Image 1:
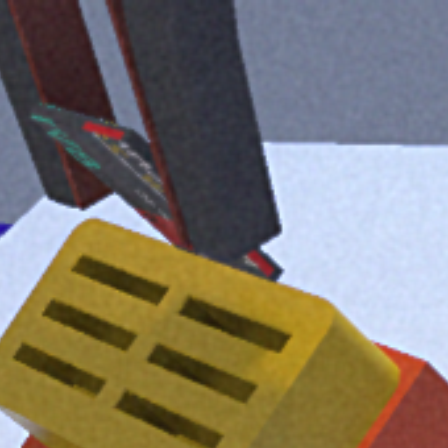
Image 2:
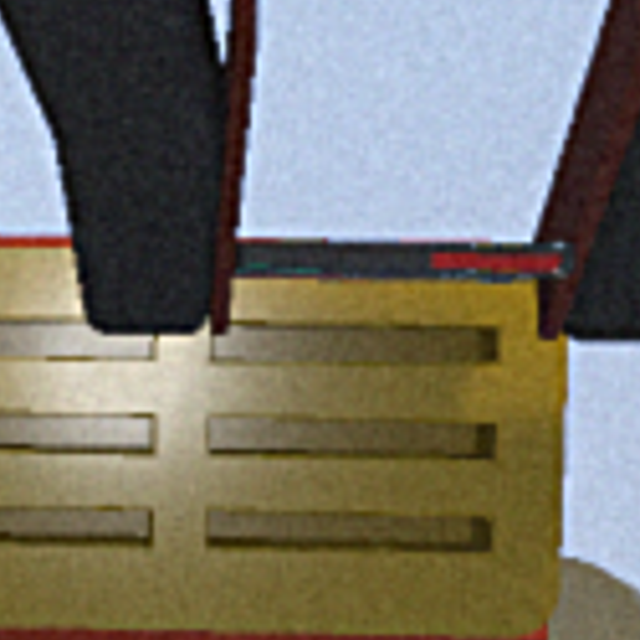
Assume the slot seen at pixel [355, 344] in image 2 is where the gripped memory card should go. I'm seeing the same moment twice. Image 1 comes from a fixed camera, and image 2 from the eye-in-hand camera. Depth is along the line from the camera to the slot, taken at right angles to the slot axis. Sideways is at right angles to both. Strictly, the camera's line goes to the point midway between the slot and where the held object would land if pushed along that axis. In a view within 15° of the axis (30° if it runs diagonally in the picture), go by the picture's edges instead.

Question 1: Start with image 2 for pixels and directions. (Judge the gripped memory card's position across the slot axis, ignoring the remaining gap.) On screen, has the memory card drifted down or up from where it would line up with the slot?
Up
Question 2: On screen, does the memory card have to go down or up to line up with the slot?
Down
